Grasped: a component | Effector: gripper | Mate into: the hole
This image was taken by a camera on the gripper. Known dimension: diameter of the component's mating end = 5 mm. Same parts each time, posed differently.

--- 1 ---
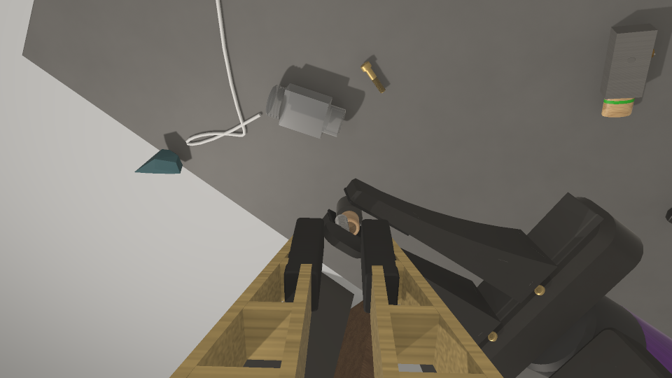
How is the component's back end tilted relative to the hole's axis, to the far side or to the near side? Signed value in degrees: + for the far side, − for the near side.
3
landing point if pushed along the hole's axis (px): [341, 215]
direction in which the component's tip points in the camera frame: [-0.05, -0.39, 0.92]
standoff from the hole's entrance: 0.004 m

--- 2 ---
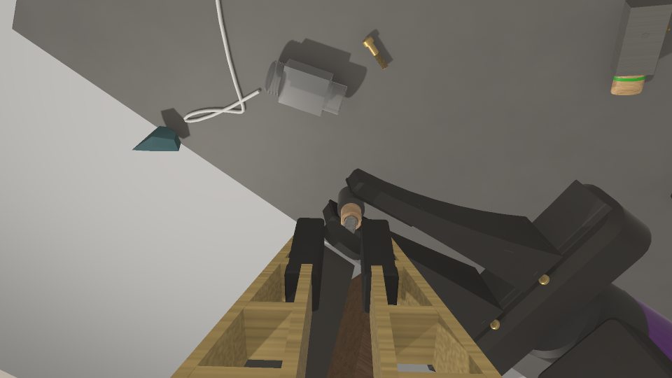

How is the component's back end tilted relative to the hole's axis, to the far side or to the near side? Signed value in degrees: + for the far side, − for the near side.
-4
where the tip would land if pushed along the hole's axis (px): [351, 221]
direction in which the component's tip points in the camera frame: [0.18, -0.34, 0.92]
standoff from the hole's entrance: 0.001 m

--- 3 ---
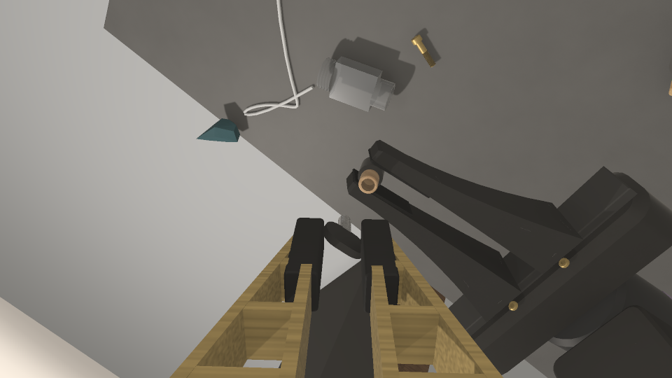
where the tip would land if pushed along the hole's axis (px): [352, 198]
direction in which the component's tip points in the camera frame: [0.02, -0.38, 0.93]
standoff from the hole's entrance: 0.021 m

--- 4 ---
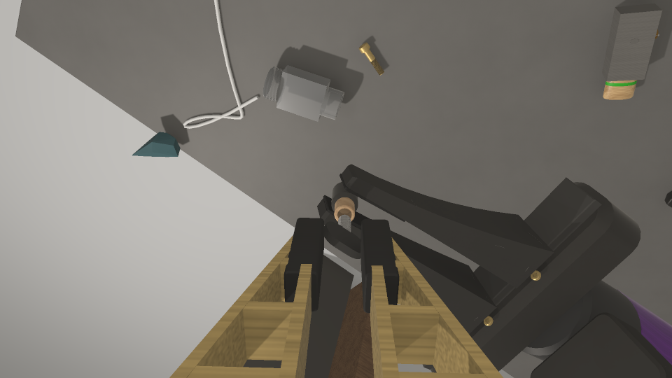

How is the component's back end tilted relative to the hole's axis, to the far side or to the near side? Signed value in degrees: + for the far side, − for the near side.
0
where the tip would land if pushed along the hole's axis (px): [344, 214]
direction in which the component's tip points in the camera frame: [0.02, -0.38, 0.93]
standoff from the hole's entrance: 0.005 m

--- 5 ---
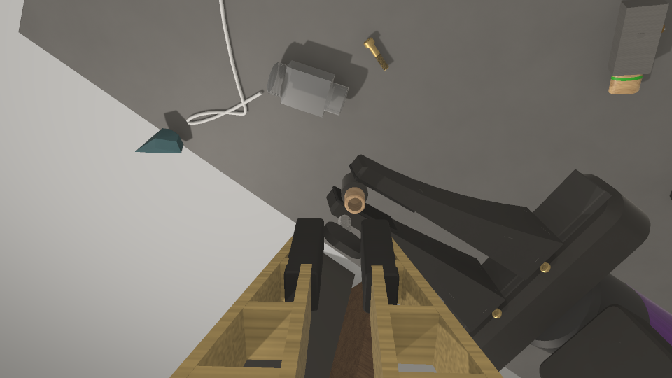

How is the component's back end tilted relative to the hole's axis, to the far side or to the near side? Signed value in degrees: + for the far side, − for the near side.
0
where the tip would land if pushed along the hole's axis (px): [344, 214]
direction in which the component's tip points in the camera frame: [0.02, -0.38, 0.93]
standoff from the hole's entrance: 0.006 m

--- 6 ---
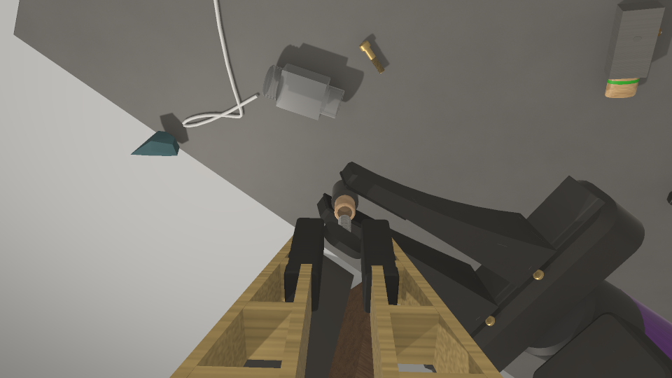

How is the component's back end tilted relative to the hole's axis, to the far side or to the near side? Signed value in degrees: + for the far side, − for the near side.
0
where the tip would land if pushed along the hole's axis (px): [344, 217]
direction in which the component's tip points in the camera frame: [0.02, -0.38, 0.93]
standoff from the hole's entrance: 0.003 m

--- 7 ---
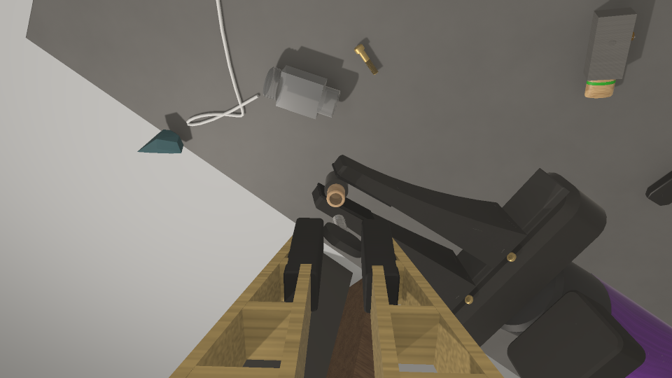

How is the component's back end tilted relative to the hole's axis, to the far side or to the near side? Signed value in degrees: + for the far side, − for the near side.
0
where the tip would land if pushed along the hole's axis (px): [339, 193]
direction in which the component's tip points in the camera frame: [-0.12, -0.38, 0.92]
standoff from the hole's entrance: 0.027 m

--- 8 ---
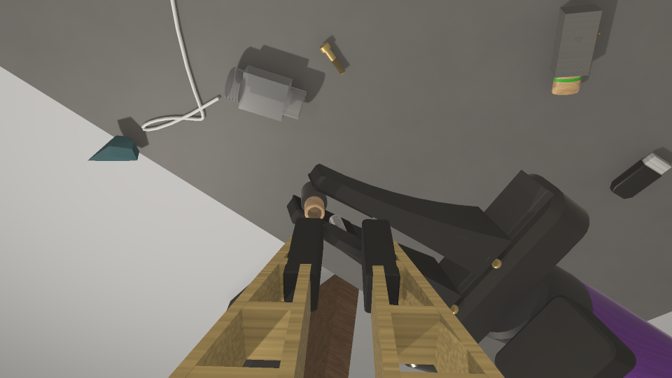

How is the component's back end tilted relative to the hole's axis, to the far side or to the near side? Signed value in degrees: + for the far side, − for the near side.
1
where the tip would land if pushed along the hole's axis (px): [333, 209]
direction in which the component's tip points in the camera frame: [-0.19, -0.38, 0.90]
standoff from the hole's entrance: 0.009 m
